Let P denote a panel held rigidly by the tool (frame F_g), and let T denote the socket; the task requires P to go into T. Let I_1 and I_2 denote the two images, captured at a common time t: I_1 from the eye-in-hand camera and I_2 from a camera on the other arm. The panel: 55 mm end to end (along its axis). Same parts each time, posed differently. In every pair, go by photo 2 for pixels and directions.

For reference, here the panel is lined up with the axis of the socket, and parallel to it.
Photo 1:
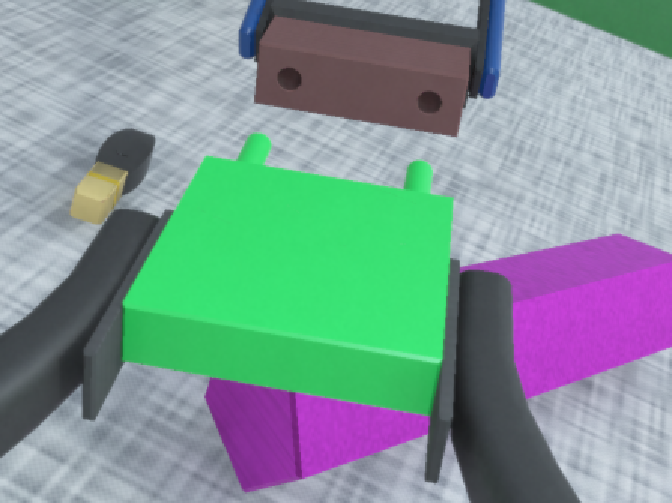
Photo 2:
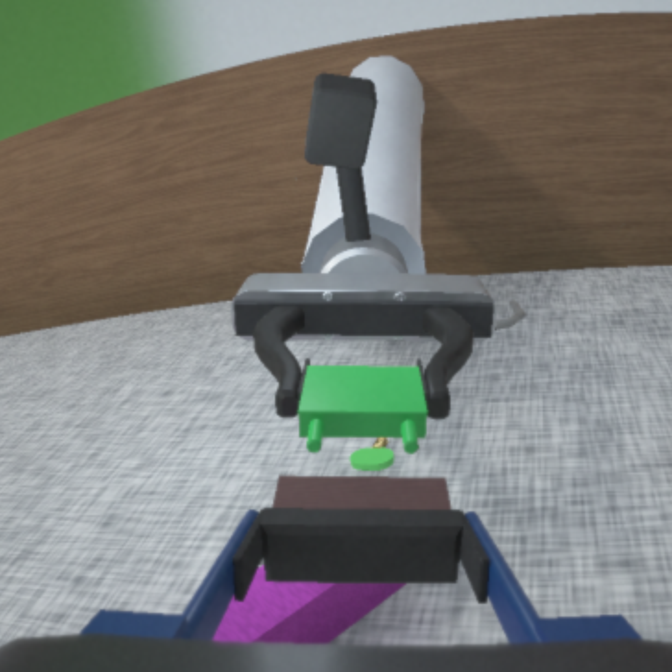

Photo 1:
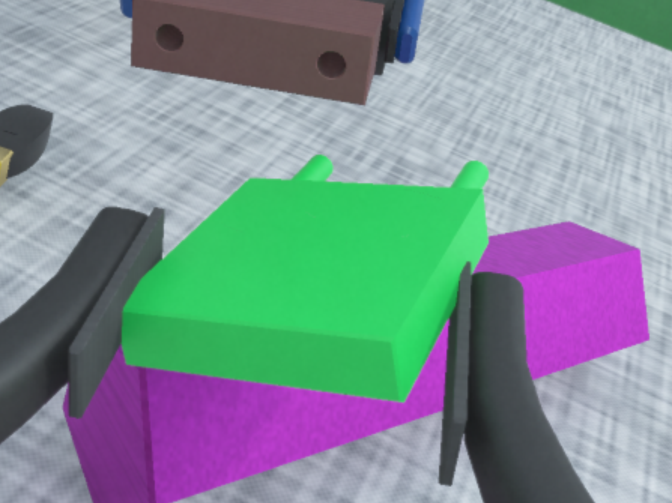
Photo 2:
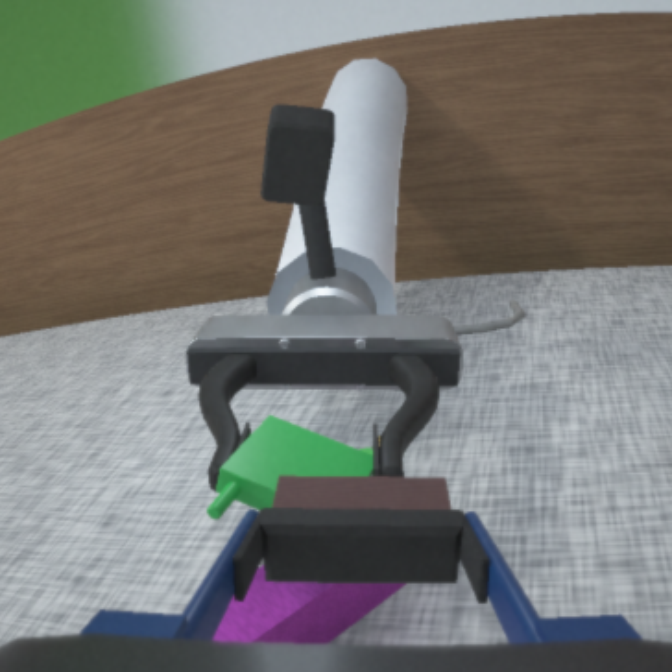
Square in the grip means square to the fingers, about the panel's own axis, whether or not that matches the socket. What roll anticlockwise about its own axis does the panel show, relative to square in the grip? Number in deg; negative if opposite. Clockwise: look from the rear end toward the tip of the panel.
16
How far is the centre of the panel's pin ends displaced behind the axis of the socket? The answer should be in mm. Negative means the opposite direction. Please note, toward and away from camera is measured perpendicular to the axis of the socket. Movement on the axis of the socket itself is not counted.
19.0
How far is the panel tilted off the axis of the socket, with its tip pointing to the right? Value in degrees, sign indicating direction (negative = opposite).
-15
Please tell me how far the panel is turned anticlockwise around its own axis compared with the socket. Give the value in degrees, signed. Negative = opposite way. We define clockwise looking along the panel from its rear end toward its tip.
16
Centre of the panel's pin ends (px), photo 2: (258, 533)
